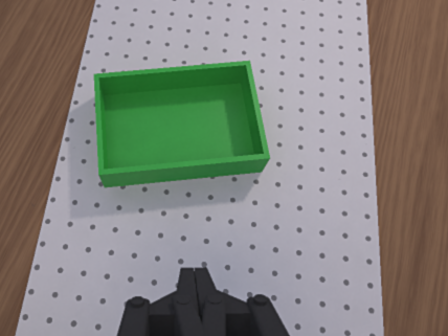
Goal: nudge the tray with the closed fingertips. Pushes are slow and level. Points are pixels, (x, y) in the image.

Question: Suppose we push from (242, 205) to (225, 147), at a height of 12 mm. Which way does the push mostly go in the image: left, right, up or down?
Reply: up

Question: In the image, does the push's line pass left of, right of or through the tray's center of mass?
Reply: Right of it

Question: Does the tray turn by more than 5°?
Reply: Yes.
